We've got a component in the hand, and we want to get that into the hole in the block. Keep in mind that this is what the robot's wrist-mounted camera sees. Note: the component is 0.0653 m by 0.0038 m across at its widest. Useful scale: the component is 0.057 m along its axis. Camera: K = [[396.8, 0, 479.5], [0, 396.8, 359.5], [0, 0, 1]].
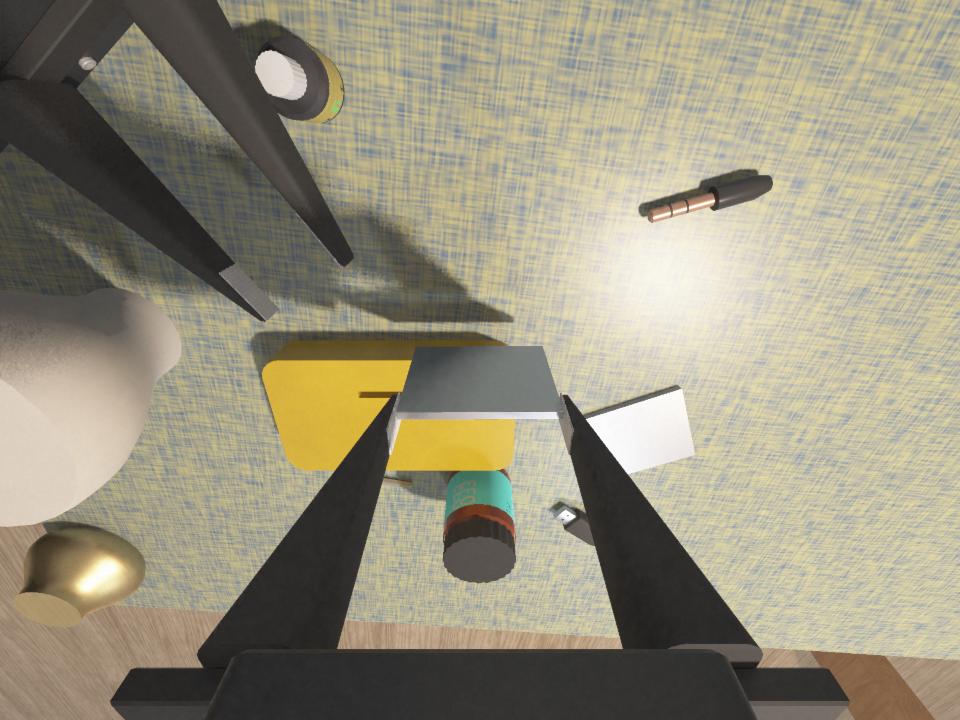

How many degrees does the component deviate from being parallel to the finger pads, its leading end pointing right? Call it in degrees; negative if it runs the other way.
0
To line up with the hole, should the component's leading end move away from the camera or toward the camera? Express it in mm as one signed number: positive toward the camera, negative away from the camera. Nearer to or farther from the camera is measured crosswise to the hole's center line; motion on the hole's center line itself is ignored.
-33.4
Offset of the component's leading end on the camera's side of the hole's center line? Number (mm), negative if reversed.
33.4
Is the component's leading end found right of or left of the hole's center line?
Right
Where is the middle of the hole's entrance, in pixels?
[417, 394]
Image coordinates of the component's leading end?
[479, 349]
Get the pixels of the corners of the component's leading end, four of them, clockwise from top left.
[415, 346], [542, 345], [542, 352], [416, 352]
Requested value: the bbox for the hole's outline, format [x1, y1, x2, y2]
[357, 391, 477, 398]
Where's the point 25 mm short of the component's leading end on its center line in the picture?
[479, 373]
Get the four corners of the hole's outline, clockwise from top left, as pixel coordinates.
[357, 391], [477, 391], [477, 398], [358, 398]
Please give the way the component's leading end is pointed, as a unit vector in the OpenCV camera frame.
[-0.01, -0.48, 0.88]
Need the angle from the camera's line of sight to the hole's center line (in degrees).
35
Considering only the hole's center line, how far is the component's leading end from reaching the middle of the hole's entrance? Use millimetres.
0.4 mm
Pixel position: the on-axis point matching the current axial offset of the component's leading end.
[417, 395]
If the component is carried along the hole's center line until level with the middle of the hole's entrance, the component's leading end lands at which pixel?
[479, 349]
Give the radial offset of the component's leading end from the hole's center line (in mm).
44.3
